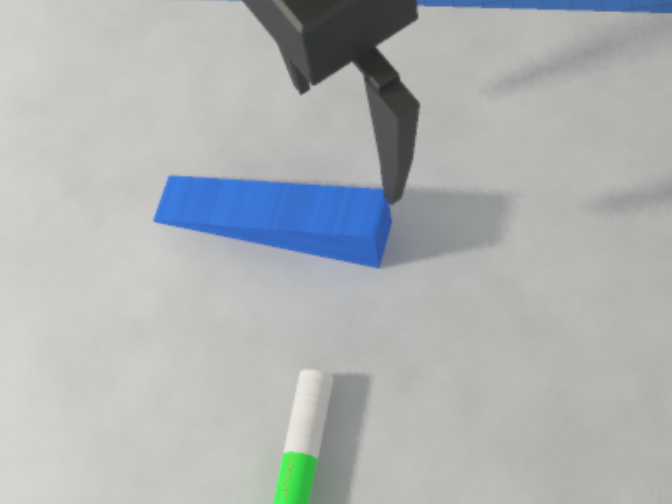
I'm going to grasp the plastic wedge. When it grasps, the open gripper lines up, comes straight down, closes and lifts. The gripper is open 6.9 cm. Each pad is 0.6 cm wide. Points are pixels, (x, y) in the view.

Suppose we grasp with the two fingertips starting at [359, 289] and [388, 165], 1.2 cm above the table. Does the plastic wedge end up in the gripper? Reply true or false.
true
